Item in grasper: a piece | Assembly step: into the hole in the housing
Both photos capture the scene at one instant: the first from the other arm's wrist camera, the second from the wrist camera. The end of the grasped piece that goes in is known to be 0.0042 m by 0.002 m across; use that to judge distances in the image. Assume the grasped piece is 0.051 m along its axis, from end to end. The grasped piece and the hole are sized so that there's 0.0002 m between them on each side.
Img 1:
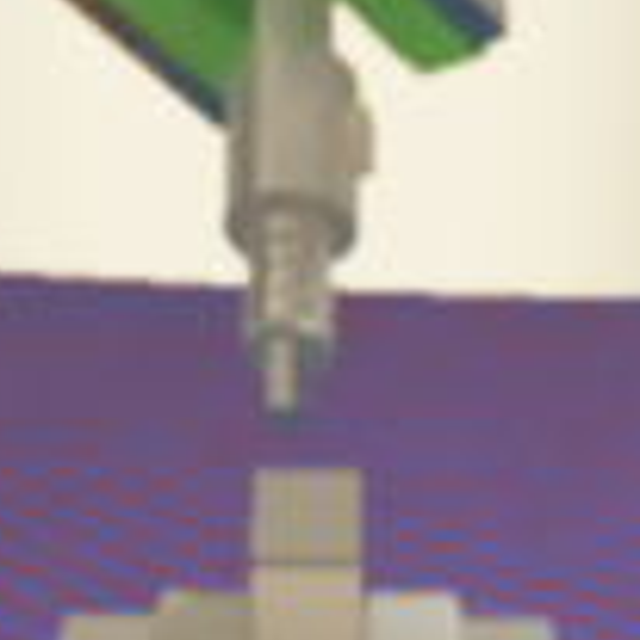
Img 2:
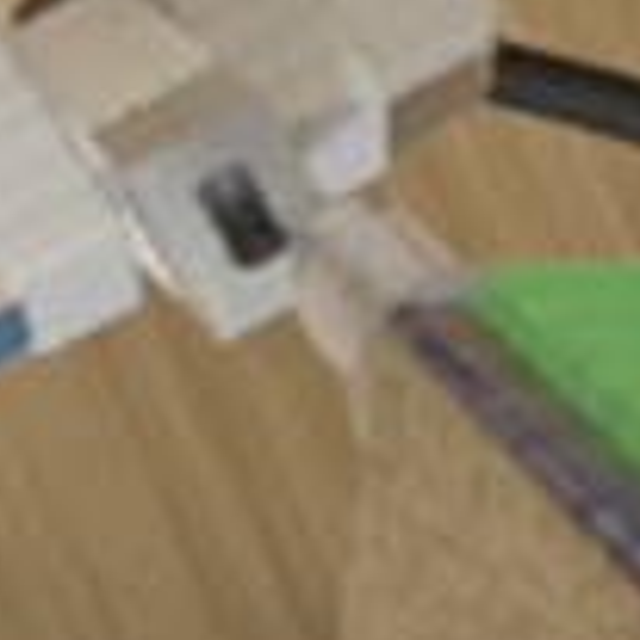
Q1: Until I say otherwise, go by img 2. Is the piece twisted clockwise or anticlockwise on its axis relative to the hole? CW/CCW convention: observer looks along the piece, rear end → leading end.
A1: clockwise
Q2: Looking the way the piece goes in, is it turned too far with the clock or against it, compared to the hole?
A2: With it
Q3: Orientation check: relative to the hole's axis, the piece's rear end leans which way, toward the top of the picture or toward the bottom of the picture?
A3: down
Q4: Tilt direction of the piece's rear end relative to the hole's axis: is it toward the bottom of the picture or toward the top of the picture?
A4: down
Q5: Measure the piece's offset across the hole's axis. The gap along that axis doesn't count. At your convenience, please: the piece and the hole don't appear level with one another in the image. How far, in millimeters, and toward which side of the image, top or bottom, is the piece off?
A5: Toward the top, 0.8 mm
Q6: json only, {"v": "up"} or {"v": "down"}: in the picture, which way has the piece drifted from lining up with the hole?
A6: {"v": "up"}
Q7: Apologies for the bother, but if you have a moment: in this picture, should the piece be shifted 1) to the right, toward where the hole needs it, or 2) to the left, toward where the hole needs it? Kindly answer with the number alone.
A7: 2
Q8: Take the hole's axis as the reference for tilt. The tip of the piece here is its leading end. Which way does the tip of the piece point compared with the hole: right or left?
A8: Left
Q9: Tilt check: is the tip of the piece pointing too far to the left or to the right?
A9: left
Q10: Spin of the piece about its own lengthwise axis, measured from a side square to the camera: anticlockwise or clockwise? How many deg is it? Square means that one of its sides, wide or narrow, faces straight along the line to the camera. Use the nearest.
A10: 22° clockwise
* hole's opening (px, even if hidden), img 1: [309, 489]
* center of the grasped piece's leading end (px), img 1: [286, 419]
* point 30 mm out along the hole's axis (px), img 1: [315, 86]
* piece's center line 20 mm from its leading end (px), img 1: [292, 171]
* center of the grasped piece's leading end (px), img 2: [316, 234]
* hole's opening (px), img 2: [244, 218]
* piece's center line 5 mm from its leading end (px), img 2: [366, 284]
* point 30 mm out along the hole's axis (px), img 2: [514, 456]
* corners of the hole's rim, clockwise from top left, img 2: [192, 188], [244, 160], [295, 249], [243, 277]
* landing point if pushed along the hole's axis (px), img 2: [276, 201]
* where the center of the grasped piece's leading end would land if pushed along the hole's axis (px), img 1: [285, 489]
